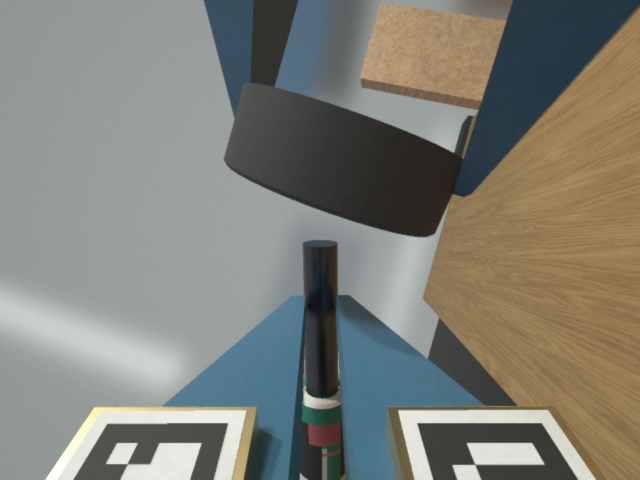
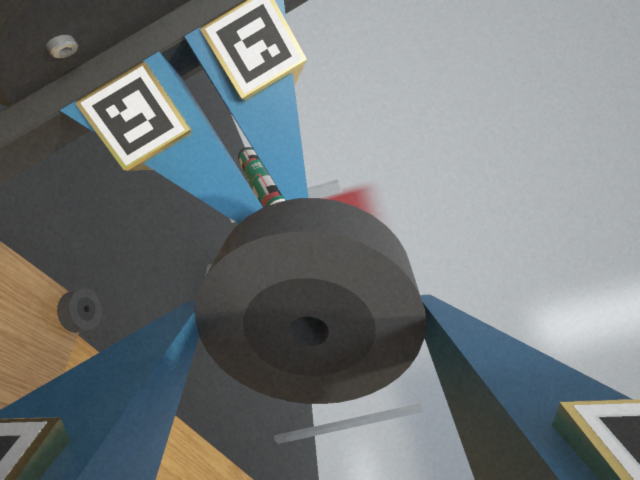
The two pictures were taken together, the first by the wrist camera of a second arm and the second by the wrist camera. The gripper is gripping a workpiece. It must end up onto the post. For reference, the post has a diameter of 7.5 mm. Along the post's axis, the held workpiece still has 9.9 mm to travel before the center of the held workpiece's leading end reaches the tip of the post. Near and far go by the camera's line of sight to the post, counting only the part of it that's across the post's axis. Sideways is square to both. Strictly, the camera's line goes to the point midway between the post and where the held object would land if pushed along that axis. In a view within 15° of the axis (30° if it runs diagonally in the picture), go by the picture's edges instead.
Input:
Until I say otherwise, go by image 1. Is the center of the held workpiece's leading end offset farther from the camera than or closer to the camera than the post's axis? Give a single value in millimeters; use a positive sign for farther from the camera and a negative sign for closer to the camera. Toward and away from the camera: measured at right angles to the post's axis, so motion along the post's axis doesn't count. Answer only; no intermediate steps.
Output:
-0.2

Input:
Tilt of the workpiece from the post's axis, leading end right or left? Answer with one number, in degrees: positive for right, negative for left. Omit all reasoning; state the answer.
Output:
-20

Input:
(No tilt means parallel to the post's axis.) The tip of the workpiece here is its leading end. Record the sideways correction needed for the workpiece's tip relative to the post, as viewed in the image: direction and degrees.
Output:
Right, 20°

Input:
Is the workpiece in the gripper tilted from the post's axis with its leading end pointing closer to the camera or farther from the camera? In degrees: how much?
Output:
Farther, 3 deg

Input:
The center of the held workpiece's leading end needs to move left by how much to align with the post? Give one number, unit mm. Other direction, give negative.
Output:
1.9

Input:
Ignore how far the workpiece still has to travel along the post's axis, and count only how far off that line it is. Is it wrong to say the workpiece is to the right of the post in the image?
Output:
No
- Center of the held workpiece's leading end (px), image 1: [329, 196]
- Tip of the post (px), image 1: [320, 243]
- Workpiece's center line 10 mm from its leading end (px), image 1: [345, 148]
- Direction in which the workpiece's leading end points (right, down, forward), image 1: [-0.33, 0.92, 0.23]
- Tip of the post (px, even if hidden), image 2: [309, 261]
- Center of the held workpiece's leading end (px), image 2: [313, 285]
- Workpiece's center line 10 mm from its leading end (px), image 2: [310, 315]
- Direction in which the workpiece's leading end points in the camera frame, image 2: [0.06, -0.49, 0.87]
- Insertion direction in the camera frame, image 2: [-0.27, -0.38, 0.88]
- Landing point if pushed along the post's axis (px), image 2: [302, 265]
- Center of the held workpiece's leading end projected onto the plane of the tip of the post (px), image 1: [329, 243]
